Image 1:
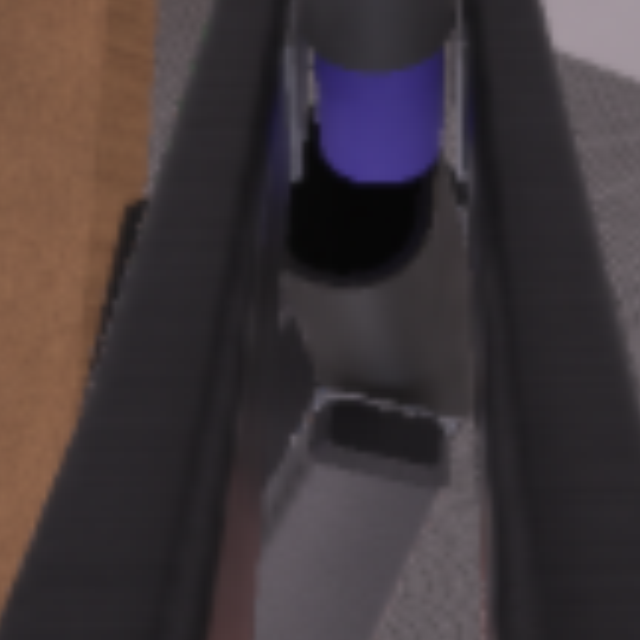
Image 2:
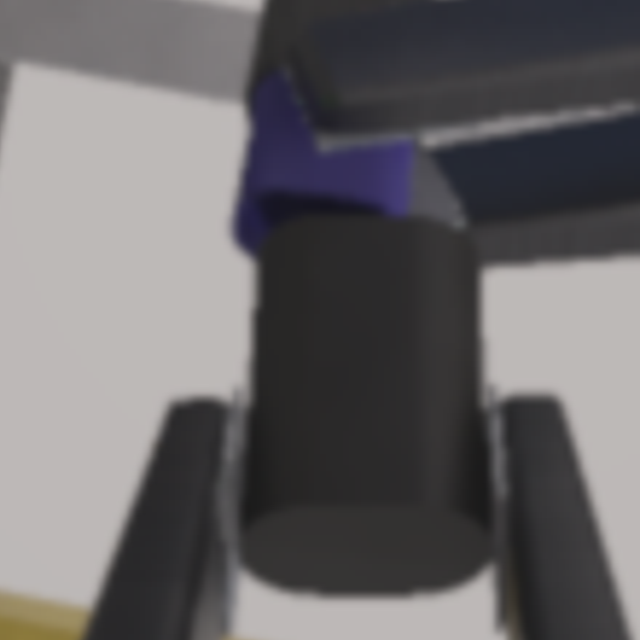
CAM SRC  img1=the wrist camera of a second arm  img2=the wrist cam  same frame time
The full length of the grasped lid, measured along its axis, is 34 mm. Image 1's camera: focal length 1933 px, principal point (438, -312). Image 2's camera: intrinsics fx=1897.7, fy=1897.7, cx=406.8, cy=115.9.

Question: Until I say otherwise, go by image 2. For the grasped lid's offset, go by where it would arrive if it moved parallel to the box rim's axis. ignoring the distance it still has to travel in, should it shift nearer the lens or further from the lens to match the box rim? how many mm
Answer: further from the lens, 3 mm
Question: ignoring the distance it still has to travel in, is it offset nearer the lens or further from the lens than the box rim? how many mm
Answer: nearer the lens, 3 mm
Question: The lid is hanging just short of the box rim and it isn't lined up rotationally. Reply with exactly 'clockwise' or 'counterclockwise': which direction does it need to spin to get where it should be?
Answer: clockwise
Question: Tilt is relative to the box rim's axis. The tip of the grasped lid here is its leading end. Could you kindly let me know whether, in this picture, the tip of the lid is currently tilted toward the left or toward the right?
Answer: The tip is tilted toward the left.
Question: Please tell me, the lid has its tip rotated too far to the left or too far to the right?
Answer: Too far to the left.
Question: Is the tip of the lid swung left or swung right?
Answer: It's swung left.
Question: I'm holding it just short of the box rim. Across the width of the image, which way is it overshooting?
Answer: To the right.
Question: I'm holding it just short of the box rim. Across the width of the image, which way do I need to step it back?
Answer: To the left.
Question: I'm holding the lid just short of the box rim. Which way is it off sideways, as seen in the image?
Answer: Right.
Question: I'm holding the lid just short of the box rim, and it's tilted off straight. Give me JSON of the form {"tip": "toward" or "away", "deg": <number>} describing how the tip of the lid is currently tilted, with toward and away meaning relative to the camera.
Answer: {"tip": "toward", "deg": 8}
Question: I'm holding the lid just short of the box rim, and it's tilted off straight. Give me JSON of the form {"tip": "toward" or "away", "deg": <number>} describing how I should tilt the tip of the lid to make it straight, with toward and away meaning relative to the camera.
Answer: {"tip": "away", "deg": 8}
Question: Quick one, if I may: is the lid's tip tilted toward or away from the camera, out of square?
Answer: Toward
